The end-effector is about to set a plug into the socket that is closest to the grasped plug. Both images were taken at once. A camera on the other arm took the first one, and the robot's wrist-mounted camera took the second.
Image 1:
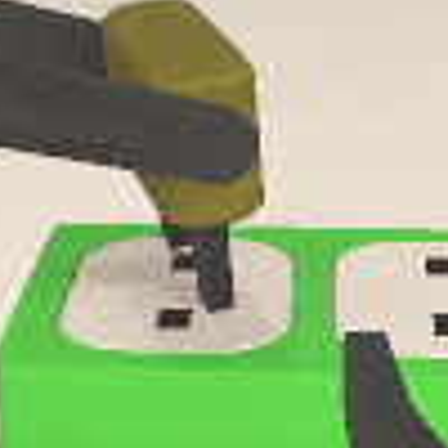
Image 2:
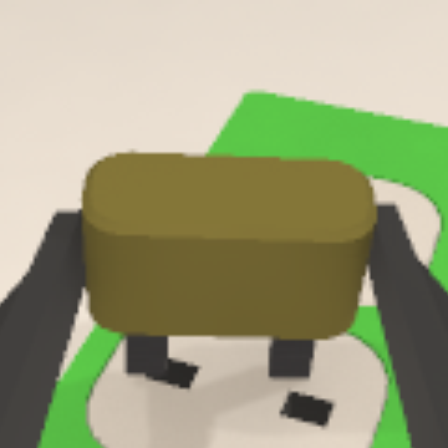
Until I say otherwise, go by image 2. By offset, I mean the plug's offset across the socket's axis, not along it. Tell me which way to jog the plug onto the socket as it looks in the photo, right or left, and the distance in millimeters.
Right, 3.1 millimeters

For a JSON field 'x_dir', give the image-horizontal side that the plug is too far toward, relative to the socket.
left

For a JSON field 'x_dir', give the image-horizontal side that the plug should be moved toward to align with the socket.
right

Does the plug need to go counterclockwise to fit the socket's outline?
No

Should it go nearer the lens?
Yes

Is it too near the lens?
No

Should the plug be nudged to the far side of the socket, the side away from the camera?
No

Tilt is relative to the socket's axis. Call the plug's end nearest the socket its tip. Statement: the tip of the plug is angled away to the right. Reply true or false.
false

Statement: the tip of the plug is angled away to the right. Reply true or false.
false

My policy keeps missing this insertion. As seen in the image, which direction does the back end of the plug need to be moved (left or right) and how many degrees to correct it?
Left, 4 degrees

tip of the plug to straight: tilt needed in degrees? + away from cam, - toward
-6°

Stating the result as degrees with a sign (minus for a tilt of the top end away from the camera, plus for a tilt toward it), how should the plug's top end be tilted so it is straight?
-6°
